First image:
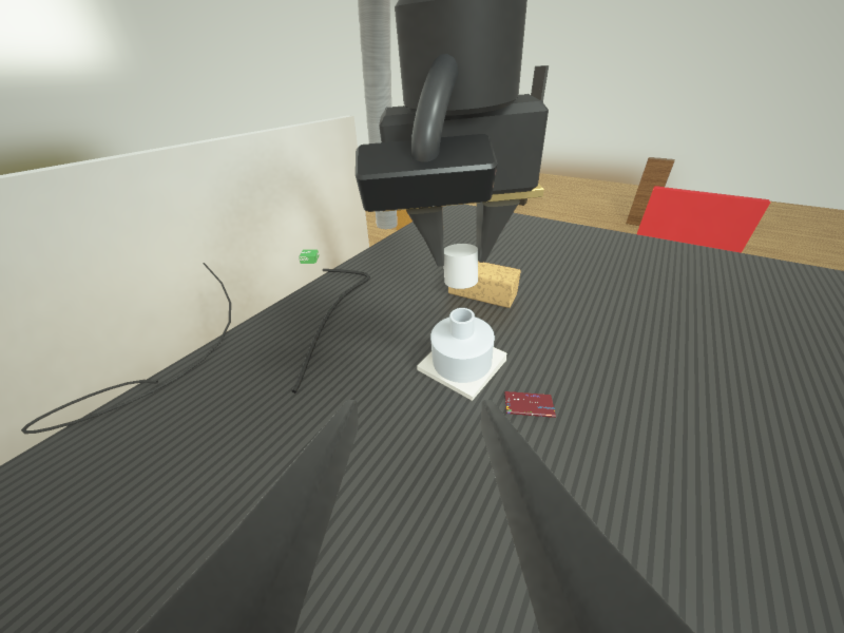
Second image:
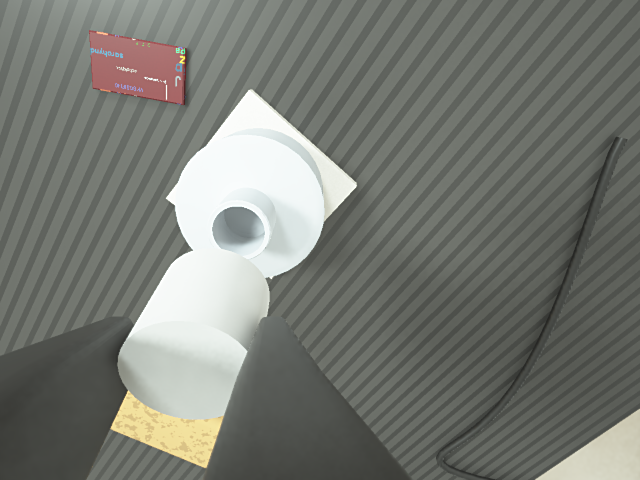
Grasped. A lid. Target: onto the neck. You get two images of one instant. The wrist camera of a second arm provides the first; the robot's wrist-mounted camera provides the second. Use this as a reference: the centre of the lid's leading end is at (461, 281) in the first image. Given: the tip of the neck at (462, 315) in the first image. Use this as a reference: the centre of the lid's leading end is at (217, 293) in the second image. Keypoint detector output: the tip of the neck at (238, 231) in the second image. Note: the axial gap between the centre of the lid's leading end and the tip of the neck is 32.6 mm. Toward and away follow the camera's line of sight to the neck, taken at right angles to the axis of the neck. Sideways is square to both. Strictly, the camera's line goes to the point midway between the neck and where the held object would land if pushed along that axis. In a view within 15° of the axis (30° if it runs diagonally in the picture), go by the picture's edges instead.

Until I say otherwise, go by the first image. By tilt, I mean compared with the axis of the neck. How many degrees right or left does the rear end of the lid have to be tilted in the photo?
2° right.
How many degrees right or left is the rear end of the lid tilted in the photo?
2° left.
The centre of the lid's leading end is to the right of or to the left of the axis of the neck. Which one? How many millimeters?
Left, 1 mm
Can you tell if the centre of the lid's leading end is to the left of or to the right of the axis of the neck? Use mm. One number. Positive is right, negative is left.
-1
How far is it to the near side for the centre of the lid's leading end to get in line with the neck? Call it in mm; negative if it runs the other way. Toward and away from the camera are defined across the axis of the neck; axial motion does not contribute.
6
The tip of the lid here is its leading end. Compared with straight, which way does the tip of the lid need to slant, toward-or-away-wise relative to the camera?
Away from the camera
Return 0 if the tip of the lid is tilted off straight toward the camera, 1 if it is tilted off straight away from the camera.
0
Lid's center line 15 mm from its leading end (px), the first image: (460, 264)
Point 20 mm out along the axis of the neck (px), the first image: (462, 297)
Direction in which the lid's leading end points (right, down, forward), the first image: [0.09, 0.84, 0.53]
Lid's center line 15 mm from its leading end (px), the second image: (203, 331)
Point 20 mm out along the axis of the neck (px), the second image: (225, 254)
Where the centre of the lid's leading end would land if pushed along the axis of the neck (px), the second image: (239, 248)
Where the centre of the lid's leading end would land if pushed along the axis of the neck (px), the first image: (461, 311)
